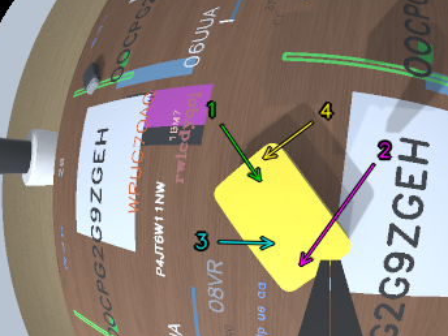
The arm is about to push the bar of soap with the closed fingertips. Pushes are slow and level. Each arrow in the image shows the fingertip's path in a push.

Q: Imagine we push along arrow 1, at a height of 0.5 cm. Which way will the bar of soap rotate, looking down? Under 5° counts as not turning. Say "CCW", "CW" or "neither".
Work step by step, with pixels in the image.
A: The push goes from [221, 125] to [259, 180].
In the image, it goes mostly down.
The center of mass is at [283, 217].
The push's line passes through the center of mass.
Pushing down, through the center of mass, slides it with almost no turn.
Answer: neither
